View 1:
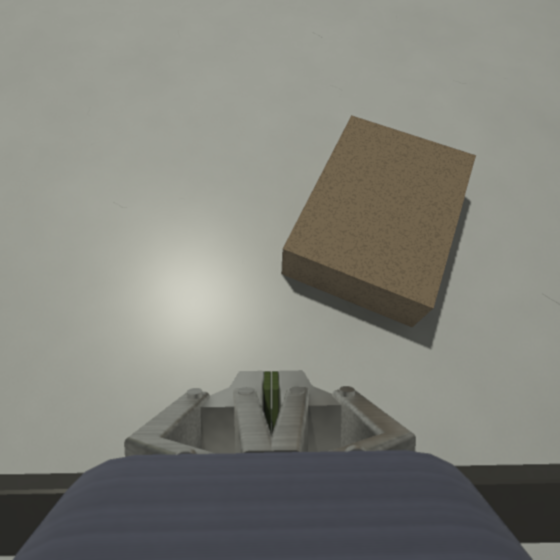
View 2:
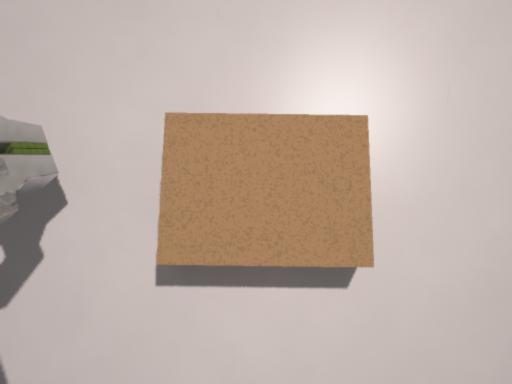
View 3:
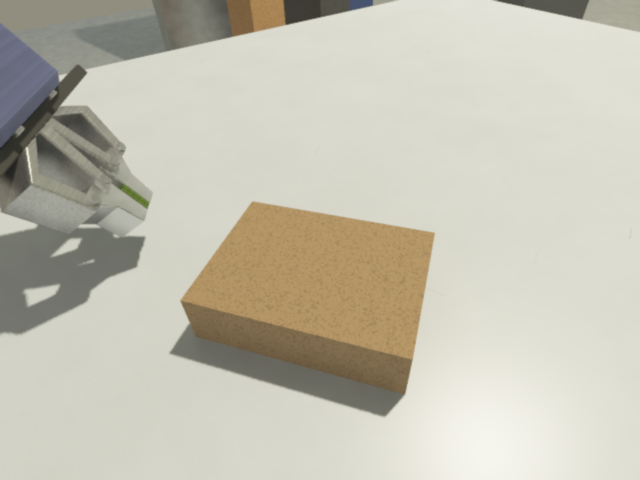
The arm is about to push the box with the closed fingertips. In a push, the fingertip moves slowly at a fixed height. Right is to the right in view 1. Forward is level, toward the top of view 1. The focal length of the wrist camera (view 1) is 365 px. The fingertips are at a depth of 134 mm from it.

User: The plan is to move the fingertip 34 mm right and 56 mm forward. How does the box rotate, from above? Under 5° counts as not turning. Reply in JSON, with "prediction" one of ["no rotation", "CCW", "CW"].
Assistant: {"prediction": "no rotation"}

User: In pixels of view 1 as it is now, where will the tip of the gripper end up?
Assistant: (350, 259)

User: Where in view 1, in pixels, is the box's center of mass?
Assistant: (379, 214)

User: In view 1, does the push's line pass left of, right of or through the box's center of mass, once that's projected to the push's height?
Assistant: Through it

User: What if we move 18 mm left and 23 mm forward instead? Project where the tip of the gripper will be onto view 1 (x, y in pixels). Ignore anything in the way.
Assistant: (226, 331)

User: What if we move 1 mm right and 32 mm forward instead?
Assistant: (275, 311)

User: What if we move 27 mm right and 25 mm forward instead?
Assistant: (338, 326)
